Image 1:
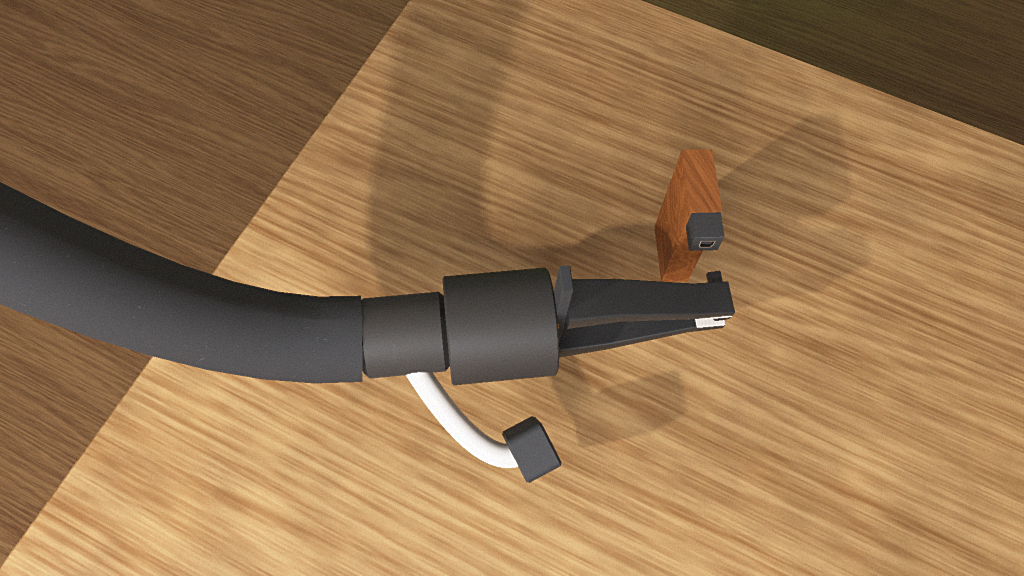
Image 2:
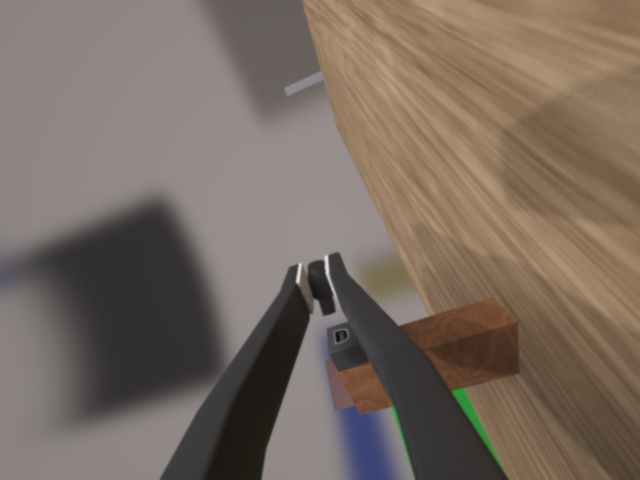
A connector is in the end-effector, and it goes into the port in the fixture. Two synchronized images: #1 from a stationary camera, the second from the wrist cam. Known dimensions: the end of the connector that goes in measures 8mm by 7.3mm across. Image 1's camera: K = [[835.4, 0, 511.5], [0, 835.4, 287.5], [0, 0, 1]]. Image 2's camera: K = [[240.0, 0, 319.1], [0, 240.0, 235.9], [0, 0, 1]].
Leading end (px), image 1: (712, 273)
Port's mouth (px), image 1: (706, 244)
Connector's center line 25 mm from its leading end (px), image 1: (721, 311)
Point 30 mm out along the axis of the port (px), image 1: (713, 287)
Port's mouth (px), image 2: (341, 335)
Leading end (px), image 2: (329, 310)
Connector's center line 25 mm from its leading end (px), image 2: (318, 271)
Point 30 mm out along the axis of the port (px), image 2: (323, 298)
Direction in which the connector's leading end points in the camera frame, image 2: [0.25, 0.91, 0.33]
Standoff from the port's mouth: 2.01 cm
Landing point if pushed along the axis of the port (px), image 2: (341, 334)
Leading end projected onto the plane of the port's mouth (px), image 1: (708, 244)

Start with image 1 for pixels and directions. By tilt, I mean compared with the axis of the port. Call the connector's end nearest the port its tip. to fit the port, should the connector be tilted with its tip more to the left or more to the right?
right

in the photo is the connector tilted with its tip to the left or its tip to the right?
left

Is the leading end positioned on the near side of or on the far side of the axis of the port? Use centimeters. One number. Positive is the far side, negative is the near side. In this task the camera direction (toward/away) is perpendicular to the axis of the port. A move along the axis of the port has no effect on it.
0.03

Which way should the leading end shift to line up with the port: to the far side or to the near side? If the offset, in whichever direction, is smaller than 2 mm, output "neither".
neither

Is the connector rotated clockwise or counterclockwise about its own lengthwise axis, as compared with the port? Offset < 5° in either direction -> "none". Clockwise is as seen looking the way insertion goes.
none

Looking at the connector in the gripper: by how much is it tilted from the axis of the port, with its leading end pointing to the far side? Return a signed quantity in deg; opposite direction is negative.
-8

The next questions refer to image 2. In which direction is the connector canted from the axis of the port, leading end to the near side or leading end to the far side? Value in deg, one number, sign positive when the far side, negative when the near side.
-4

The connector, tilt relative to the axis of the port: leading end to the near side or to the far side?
Near side
